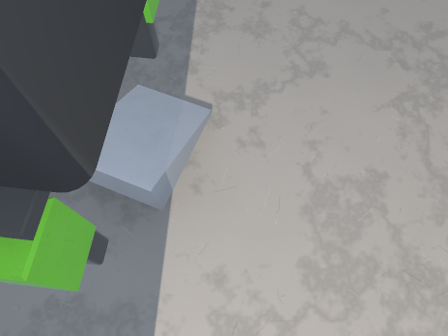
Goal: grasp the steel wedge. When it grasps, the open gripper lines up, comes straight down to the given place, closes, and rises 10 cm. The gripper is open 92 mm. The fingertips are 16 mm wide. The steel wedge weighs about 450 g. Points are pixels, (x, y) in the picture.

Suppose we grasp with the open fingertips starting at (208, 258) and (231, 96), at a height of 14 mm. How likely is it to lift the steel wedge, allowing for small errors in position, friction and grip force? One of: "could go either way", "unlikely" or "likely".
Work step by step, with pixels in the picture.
Way in: clear.
Between the pads: nothing. They close 11 mm to the side of it.
Answer: unlikely
